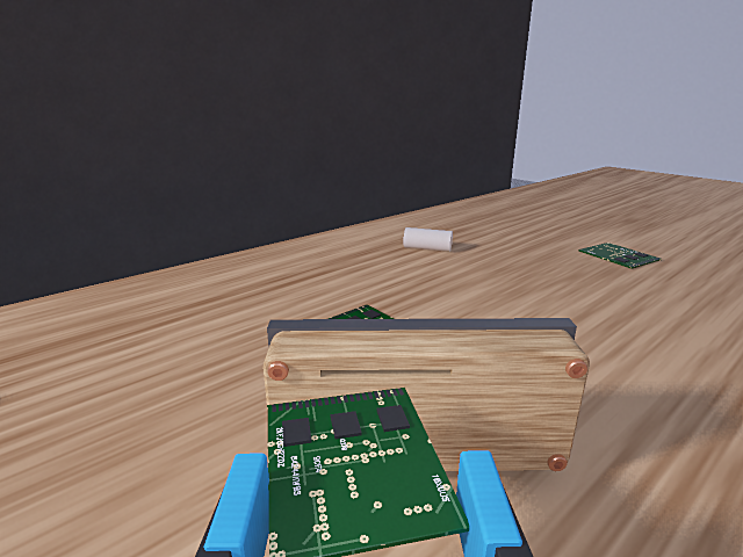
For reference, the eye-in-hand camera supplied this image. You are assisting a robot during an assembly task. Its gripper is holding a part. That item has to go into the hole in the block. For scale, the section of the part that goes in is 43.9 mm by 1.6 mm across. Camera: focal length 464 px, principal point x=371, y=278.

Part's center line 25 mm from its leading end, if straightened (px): x=333, y=455
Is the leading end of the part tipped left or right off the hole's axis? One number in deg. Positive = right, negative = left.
-11.2
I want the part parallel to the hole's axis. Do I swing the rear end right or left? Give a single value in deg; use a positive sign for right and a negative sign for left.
-11.2
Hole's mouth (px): x=386, y=373
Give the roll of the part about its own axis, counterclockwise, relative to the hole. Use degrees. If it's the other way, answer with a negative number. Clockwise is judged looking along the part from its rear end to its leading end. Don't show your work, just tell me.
0.0
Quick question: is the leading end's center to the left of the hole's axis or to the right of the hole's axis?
Left
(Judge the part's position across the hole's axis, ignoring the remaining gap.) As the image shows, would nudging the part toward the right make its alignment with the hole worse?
No
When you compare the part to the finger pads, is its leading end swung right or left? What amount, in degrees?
11.2° left
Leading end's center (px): x=338, y=397
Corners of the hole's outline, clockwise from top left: x=320, y=370, x=452, y=369, x=451, y=376, x=320, y=377
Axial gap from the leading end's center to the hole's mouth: 12.4 mm
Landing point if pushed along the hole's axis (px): x=339, y=375
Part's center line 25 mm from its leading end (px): x=351, y=453
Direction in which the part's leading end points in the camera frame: [-0.21, -0.37, 0.90]
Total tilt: 11.2°
